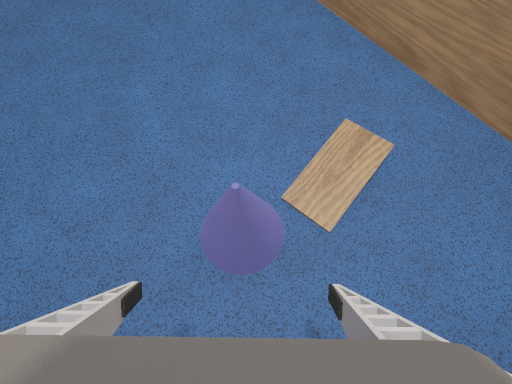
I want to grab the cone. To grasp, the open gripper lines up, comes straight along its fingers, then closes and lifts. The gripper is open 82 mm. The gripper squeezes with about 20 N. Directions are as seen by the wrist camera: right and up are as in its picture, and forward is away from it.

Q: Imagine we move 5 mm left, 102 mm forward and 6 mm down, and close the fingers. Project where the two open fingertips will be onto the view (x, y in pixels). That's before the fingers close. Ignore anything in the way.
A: [189, 251] and [288, 252]

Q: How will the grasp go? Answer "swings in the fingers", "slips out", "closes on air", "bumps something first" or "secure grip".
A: slips out
